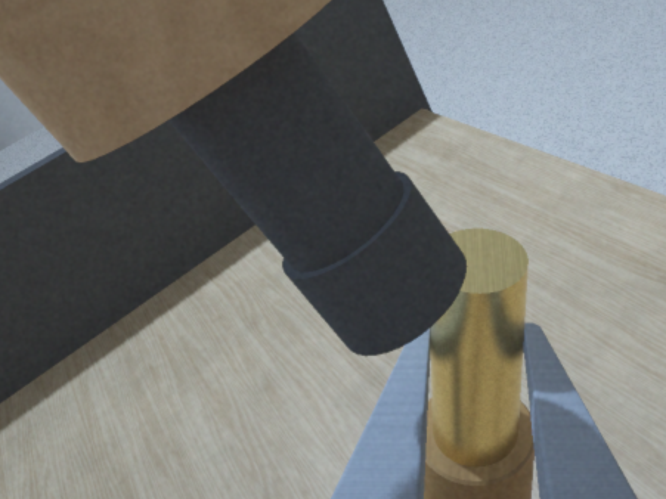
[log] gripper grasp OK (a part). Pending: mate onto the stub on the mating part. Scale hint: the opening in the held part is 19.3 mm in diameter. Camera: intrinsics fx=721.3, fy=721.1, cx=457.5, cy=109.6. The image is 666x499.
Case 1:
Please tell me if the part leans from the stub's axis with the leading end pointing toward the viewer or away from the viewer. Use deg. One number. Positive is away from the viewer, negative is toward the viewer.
-5
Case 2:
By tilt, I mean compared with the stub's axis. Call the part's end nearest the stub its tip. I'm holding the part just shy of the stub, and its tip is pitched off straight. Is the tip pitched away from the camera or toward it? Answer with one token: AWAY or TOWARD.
TOWARD
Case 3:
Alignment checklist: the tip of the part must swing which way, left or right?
left
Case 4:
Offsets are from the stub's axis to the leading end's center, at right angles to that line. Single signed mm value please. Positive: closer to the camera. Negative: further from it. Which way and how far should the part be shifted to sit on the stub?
-16.8
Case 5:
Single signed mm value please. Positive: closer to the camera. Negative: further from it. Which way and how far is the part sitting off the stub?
16.8
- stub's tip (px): x=478, y=258
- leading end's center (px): x=405, y=297
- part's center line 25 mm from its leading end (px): x=316, y=183
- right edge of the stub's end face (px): x=528, y=258
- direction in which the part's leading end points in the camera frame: [0.51, 0.78, 0.35]
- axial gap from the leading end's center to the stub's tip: 6.1 mm
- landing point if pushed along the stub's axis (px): x=406, y=325
